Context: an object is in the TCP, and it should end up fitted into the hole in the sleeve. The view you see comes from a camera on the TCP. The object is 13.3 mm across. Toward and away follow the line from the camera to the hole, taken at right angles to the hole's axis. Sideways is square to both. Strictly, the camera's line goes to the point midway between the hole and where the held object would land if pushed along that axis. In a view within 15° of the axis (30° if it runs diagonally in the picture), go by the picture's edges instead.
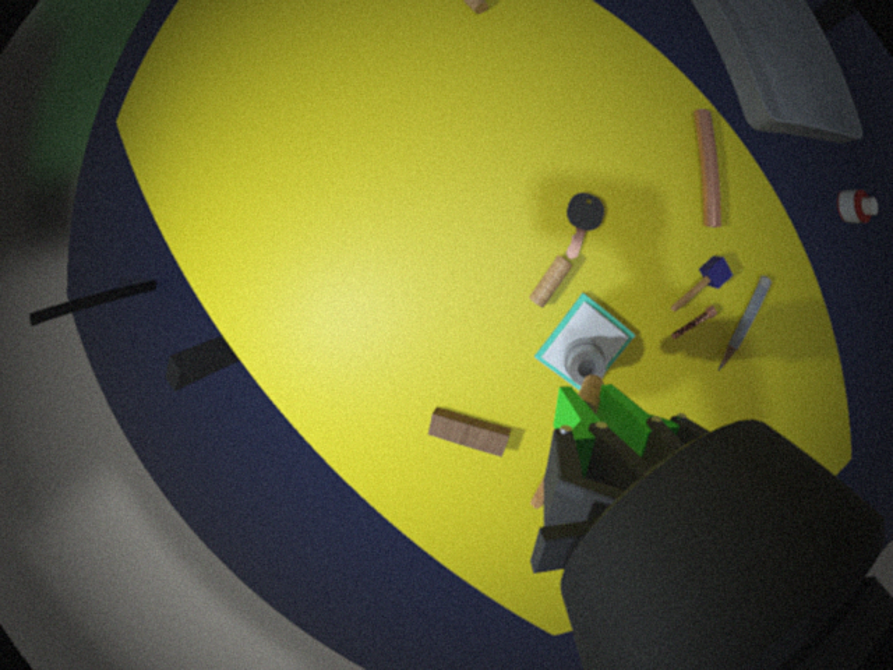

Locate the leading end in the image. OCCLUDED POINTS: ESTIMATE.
(593,385)

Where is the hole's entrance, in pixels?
(587,368)

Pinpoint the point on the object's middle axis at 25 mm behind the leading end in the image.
(587,402)

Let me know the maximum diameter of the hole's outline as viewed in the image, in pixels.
20 px

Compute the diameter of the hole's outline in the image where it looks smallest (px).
18 px

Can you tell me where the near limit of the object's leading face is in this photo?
(590,375)

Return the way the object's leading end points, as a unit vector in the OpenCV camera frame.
[0.53, -0.25, 0.81]

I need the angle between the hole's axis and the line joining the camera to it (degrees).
23°

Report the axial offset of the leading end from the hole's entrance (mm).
26.9 mm

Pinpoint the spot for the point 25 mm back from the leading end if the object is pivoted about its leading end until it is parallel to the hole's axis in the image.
(600,404)

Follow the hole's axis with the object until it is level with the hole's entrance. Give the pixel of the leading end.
(587,368)

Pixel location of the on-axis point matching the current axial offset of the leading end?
(593,385)

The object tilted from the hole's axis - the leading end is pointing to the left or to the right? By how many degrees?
Right, 15°

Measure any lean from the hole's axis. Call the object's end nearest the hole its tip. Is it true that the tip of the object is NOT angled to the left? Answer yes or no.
yes

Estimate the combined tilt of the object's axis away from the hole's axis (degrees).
16°
